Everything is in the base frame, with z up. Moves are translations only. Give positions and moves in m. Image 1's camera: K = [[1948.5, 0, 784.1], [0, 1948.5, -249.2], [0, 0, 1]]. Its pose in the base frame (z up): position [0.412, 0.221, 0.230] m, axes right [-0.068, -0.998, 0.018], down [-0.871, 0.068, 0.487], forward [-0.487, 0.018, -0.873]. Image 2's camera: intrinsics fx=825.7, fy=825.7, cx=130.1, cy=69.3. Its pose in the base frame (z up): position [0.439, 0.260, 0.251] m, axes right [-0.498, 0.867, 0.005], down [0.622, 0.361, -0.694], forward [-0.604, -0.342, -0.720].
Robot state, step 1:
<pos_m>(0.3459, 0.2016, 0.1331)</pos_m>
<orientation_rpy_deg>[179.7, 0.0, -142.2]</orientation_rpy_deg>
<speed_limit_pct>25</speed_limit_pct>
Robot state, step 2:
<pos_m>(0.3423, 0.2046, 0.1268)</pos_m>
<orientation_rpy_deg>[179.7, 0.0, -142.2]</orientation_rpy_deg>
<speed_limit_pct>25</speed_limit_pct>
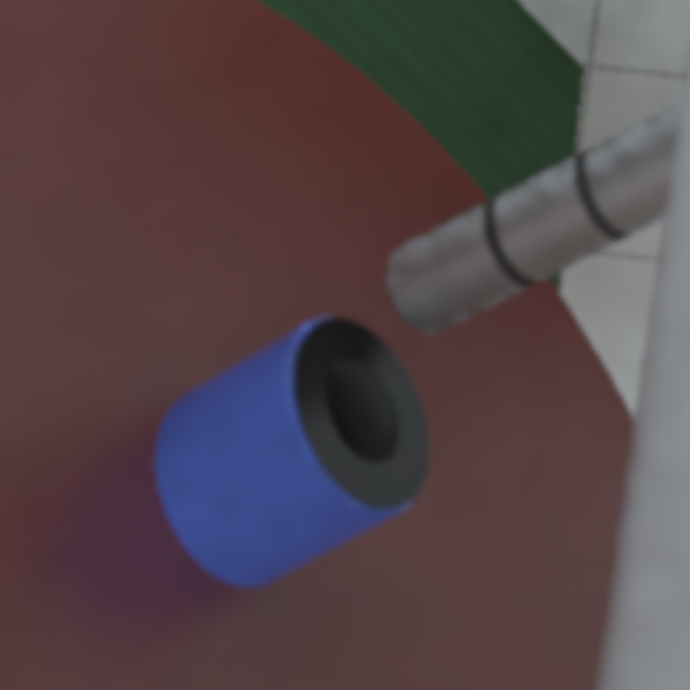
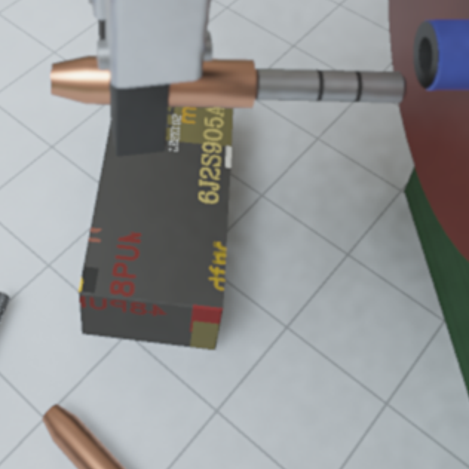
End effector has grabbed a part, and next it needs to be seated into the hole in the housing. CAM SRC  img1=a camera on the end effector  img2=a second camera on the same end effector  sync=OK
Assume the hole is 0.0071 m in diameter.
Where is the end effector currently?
(0.3423, 0.2046, 0.1268)
